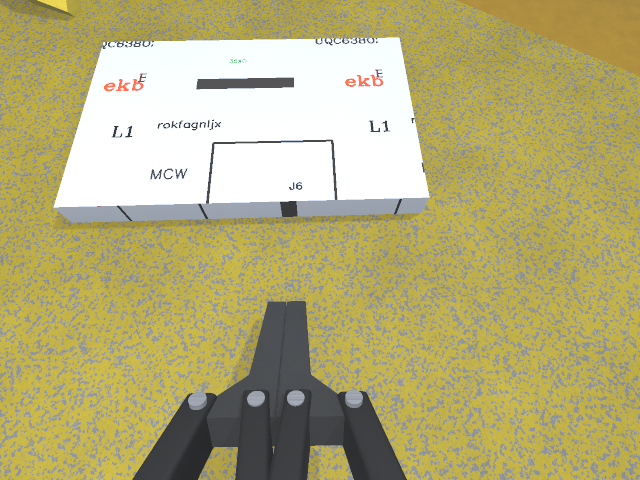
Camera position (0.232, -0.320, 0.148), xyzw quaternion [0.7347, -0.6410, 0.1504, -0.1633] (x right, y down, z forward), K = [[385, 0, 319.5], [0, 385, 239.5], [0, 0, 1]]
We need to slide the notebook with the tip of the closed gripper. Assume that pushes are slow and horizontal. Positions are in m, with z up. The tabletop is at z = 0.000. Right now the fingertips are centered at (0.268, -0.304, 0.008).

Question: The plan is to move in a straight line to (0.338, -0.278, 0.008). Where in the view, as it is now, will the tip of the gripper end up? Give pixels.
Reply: (256, 154)

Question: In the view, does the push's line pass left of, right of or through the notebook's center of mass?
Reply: Through it

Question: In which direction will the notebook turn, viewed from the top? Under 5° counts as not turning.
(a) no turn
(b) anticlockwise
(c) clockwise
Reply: a

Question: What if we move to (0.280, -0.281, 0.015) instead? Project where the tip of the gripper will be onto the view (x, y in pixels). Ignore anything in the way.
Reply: (229, 268)
